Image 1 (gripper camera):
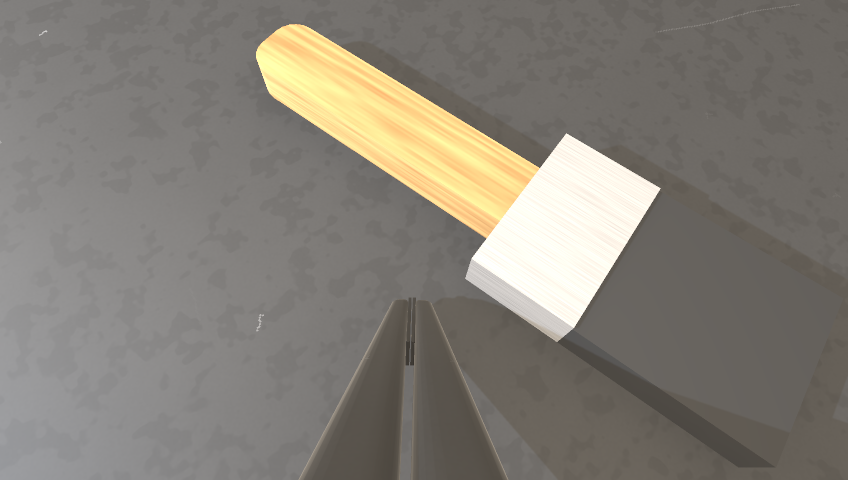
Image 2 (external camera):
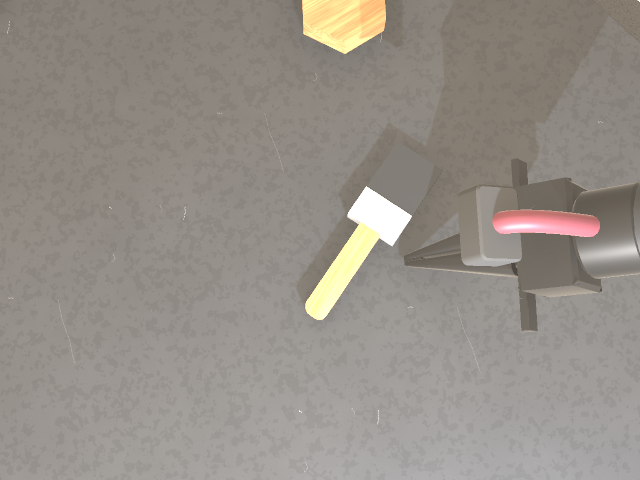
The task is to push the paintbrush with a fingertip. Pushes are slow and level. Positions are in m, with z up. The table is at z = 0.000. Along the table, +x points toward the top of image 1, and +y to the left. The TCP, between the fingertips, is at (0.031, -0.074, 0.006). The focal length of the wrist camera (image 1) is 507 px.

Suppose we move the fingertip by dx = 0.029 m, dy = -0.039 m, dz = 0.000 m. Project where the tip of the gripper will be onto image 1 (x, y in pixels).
(569, 198)

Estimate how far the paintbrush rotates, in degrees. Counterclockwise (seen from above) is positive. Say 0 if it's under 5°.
0

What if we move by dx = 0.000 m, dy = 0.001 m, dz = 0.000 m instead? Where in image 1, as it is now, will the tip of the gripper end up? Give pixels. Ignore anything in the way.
(407, 308)

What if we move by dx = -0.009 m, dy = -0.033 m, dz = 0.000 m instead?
(563, 350)

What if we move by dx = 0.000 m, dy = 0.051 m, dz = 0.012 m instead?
(157, 288)

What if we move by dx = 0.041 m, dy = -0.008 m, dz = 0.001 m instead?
(446, 153)
